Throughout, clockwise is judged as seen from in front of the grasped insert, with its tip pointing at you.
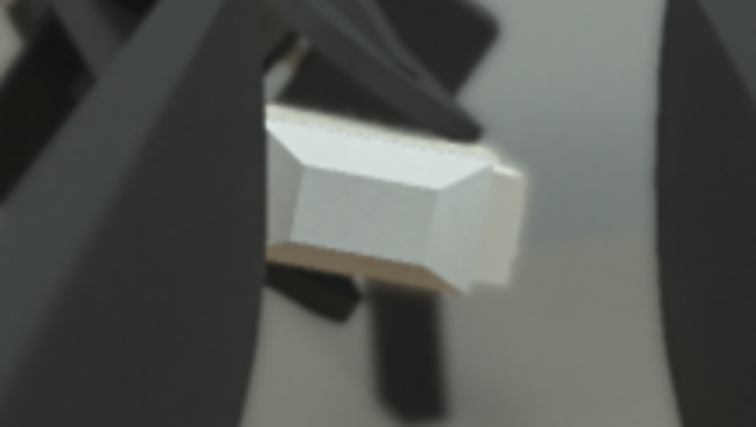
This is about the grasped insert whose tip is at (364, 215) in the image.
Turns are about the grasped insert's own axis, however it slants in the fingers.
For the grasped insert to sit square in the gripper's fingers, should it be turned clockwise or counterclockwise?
clockwise
